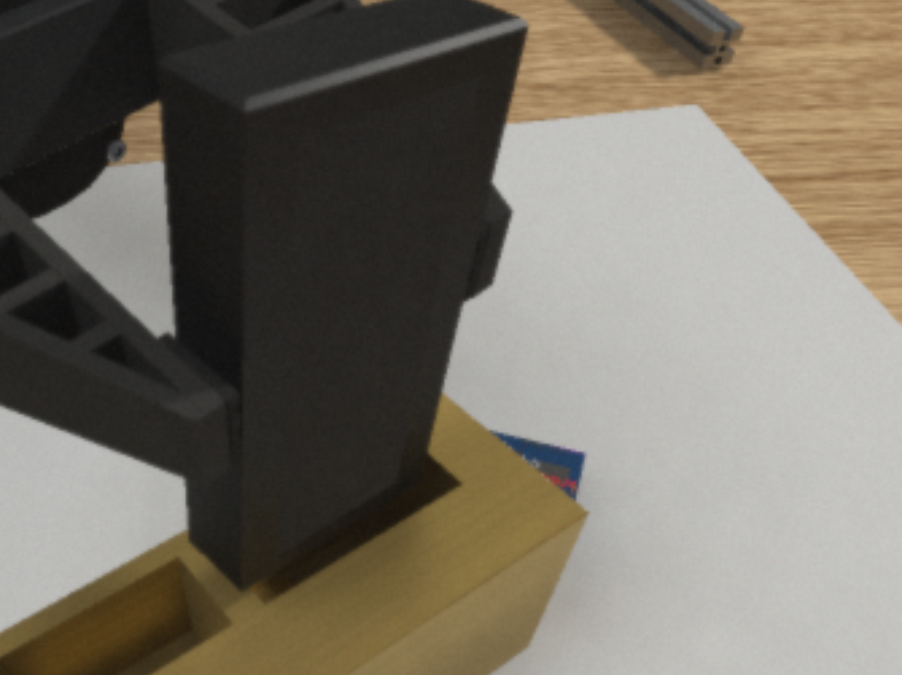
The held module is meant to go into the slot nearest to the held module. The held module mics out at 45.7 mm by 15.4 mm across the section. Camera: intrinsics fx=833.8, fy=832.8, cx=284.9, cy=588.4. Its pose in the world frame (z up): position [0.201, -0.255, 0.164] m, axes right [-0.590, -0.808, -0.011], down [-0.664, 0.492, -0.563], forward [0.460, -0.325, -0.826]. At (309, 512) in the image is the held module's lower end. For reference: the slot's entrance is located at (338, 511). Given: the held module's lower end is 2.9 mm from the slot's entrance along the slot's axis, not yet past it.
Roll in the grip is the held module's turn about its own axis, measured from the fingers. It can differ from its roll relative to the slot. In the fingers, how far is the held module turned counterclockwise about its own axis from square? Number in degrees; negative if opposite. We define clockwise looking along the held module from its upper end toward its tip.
-1.5

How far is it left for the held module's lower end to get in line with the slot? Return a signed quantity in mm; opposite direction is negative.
-5.7

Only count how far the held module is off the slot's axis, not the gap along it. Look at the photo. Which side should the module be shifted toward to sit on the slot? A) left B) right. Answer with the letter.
B

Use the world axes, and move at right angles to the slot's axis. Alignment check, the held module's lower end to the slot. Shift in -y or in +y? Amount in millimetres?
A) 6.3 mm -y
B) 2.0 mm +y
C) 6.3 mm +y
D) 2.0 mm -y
A

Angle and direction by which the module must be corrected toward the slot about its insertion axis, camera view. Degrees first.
4.3° clockwise

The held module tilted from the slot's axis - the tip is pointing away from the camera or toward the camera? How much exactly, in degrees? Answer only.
toward, 4.6 degrees

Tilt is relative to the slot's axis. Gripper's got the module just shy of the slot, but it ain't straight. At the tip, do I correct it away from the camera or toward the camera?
Away

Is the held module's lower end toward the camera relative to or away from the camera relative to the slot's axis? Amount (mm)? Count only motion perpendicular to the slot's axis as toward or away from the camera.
toward, 3.1 mm

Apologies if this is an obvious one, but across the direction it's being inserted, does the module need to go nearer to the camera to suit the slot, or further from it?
further

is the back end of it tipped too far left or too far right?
right

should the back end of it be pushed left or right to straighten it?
left

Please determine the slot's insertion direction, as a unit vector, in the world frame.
[0.00, 0.00, -1.00]

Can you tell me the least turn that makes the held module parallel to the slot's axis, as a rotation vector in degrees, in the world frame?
[-5, -2, 0]

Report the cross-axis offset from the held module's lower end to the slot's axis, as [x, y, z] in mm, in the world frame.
[-1.2, -6.3, 0.0]

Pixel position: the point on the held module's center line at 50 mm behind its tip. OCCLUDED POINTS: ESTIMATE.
(332, 273)

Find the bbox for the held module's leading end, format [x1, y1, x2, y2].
[195, 446, 414, 590]

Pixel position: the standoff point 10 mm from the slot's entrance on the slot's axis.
(340, 477)

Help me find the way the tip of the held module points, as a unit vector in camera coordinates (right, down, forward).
[-0.05, 0.62, 0.78]

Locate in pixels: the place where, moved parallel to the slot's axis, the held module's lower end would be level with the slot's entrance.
(309, 522)

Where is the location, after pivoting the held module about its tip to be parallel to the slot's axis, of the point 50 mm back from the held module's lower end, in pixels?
(313, 288)
